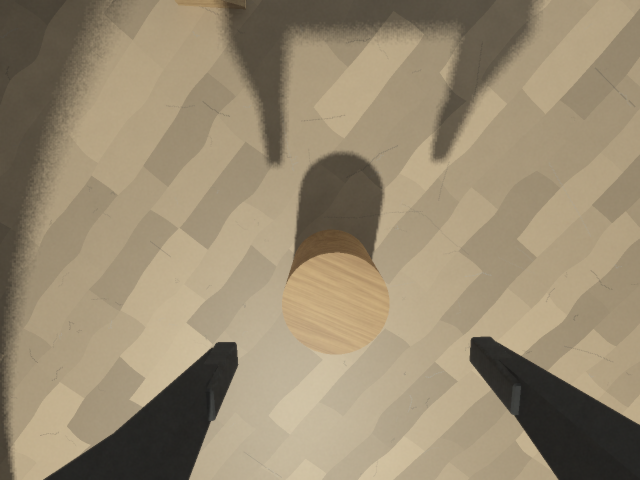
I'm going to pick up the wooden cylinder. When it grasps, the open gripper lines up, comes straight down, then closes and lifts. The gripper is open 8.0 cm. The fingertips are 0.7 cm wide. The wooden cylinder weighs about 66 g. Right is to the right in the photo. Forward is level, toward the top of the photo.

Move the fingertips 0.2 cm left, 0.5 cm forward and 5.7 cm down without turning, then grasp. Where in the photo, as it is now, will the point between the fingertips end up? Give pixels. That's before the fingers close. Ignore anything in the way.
(339, 285)

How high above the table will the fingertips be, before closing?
4.0 cm

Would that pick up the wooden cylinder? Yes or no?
Yes

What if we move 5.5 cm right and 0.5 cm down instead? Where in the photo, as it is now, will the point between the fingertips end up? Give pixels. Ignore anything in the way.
(504, 344)

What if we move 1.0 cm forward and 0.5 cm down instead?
(352, 317)
